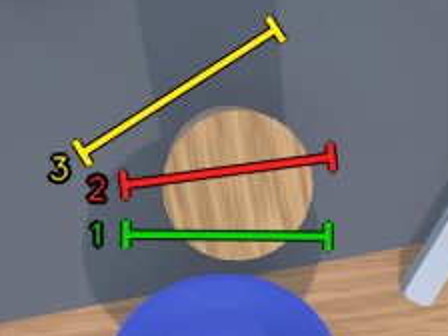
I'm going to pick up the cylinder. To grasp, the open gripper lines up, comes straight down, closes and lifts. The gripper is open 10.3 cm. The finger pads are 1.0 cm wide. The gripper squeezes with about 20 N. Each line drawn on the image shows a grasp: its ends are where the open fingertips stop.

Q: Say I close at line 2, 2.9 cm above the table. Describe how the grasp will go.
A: It's held firmly, and lifts cleanly.
